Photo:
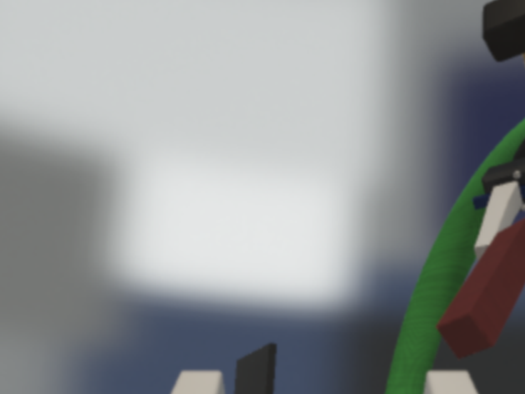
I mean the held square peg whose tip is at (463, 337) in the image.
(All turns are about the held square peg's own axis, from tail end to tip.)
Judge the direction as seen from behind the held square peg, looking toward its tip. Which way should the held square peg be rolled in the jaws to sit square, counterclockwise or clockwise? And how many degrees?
counterclockwise, 17 deg
